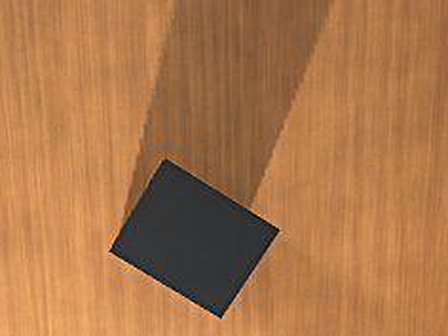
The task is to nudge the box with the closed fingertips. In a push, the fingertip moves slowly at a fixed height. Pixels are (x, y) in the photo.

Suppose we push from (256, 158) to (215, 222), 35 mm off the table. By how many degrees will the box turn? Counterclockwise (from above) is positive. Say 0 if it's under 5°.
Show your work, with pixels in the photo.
In the photo, it goes mostly down.
The center of mass is at (187, 231).
The push's line passes right of the center of mass.
Pushing down, right of the center of mass, turns it clockwise.
Answer: -14
